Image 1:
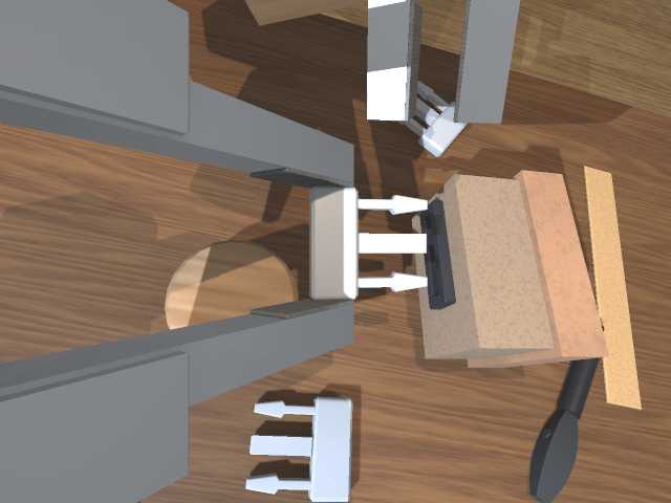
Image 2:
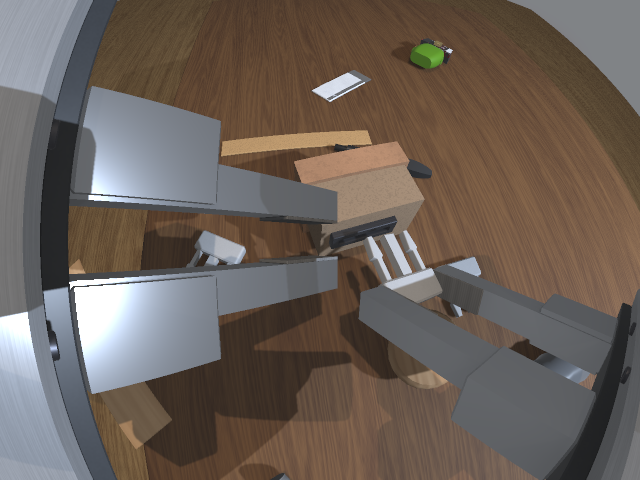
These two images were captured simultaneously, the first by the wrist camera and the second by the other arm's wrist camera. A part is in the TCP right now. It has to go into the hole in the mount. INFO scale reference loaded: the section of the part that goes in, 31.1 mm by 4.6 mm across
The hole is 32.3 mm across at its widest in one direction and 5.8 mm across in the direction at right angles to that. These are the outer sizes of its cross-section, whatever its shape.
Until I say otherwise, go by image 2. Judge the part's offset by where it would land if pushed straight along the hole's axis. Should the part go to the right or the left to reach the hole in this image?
The left
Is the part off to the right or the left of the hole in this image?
The right
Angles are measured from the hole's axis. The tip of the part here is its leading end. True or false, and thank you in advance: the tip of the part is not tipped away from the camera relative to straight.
True
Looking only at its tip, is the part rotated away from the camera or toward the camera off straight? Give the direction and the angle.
Toward the camera, 3°
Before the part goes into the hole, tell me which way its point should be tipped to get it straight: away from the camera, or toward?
Away
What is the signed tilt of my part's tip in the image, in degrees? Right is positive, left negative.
-2°
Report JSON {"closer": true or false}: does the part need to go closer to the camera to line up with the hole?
{"closer": false}
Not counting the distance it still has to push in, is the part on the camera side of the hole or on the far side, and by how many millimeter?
On the camera side, 16.6 mm.
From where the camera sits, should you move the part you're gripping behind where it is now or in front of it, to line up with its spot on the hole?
Behind
